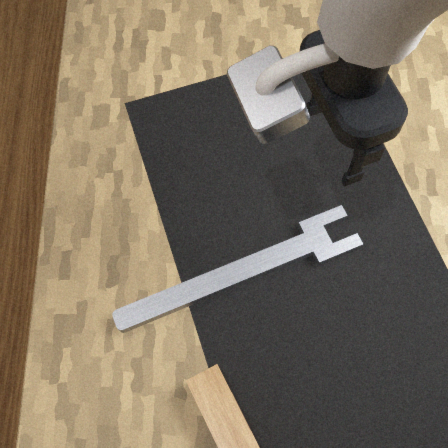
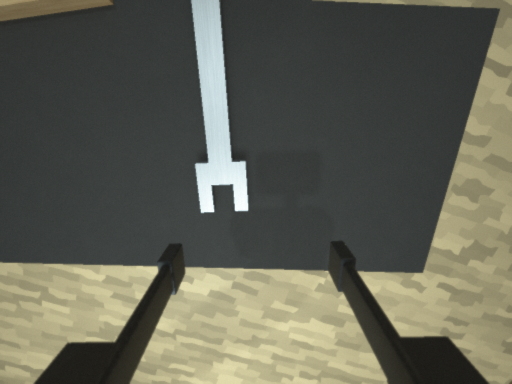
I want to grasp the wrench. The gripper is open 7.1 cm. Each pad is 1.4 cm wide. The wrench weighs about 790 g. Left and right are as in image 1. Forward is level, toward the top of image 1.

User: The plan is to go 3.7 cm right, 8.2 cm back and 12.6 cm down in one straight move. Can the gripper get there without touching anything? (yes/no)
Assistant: yes
